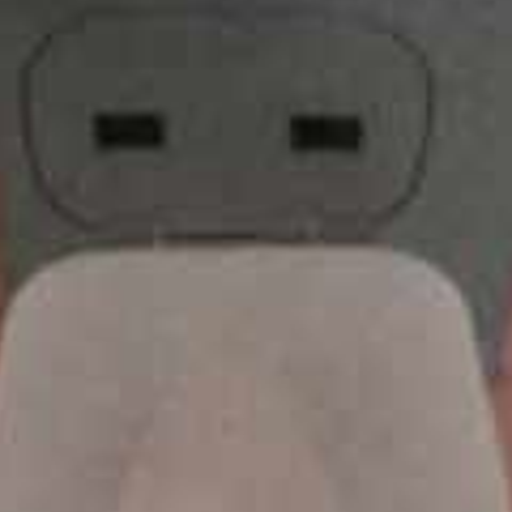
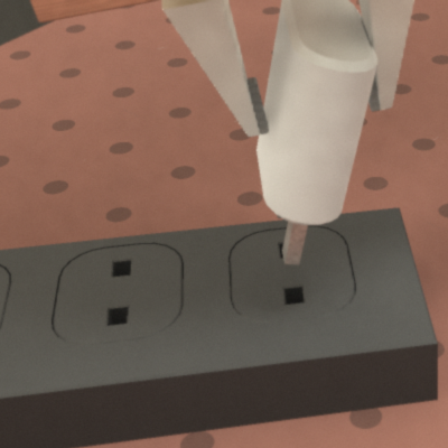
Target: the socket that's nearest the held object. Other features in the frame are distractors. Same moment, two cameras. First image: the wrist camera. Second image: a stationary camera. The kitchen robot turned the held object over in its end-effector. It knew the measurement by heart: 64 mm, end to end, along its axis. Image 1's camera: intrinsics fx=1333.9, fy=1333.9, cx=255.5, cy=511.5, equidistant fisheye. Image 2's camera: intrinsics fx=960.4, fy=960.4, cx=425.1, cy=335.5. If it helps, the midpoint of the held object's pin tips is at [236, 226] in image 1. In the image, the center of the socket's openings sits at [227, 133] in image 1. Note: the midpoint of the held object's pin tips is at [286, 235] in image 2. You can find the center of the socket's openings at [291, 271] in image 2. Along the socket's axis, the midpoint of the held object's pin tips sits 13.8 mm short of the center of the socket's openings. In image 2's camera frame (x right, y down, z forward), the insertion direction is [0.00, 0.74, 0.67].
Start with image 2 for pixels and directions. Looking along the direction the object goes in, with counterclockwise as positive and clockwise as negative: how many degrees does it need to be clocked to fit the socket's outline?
-1.7°
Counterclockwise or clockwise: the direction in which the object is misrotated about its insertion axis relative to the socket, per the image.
counterclockwise
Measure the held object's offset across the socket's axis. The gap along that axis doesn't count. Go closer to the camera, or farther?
Farther.
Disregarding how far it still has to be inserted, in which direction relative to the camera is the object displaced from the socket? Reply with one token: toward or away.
toward
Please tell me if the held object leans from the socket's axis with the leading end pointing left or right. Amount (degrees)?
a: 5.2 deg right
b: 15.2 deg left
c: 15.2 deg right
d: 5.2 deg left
b
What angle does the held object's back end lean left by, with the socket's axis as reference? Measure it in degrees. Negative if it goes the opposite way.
-15.2
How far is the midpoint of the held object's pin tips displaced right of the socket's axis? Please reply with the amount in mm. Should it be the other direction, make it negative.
-0.1
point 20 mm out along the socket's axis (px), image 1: [225, 270]
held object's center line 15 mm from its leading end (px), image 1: [237, 311]
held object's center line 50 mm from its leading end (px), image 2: [319, 75]
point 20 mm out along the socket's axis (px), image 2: [284, 215]
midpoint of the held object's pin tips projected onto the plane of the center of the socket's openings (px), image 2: [291, 273]
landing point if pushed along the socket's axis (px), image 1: [237, 134]
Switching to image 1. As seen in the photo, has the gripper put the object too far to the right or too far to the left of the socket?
It has put it too far to the right.
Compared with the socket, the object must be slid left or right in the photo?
Left
